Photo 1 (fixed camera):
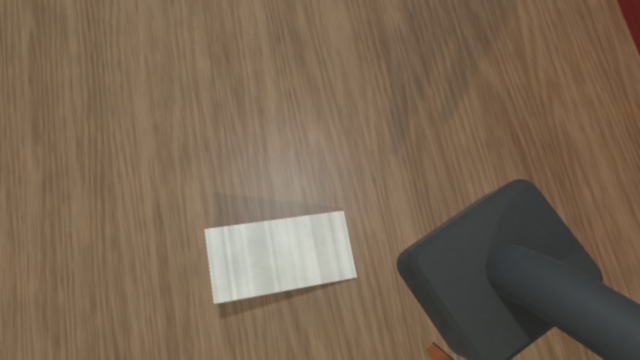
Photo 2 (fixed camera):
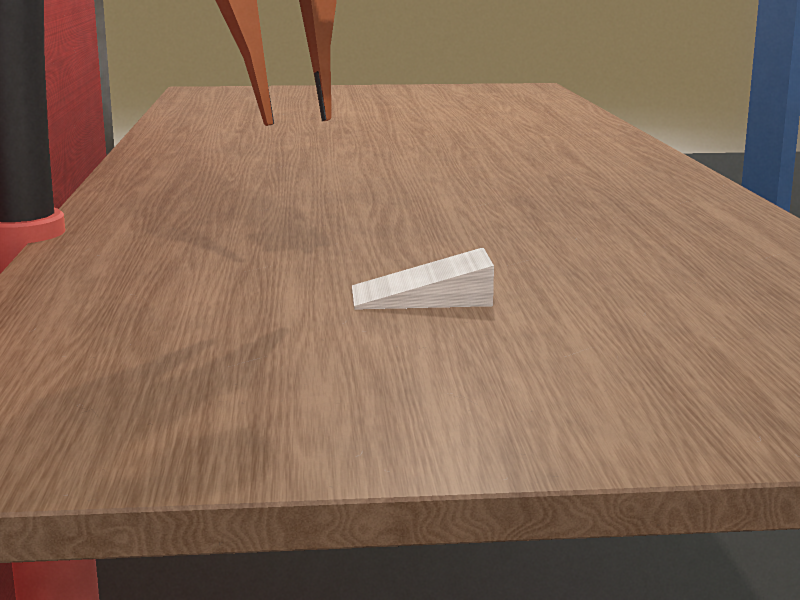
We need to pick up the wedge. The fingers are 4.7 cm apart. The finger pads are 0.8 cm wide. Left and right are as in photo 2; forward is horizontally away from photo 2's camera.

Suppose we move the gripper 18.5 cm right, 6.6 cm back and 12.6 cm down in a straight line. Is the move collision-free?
No
